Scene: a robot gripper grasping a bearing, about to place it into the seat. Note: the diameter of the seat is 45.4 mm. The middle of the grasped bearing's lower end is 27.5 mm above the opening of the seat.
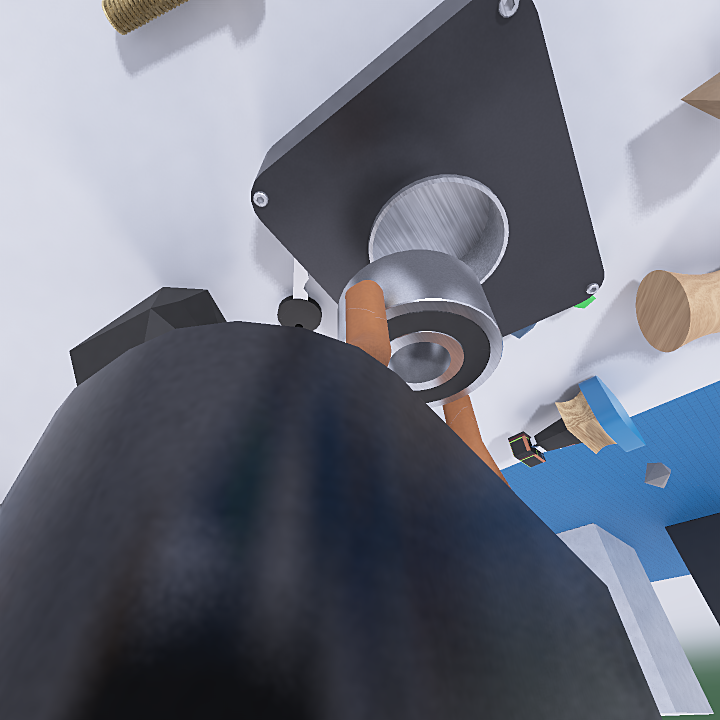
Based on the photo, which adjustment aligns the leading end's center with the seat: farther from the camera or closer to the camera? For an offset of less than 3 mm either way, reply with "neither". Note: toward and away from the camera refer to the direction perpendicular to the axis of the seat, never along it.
neither
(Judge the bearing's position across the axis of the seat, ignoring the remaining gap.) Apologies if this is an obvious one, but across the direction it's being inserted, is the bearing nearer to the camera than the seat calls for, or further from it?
further
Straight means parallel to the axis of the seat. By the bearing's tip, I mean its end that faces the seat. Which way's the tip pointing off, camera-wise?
Toward the camera.
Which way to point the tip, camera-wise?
Away from the camera.
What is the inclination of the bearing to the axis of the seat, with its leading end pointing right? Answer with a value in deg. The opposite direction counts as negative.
-1
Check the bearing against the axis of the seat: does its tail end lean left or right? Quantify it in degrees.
1° right
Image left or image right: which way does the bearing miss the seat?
Image left
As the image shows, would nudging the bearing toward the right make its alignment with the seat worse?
No
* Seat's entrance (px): [437, 248]
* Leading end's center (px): [409, 313]
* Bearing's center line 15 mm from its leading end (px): [416, 348]
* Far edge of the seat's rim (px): [447, 298]
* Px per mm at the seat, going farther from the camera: 2.5
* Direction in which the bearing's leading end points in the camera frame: [-0.04, -0.74, 0.67]
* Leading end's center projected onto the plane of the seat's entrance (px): [401, 264]
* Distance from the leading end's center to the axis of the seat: 1.36 cm
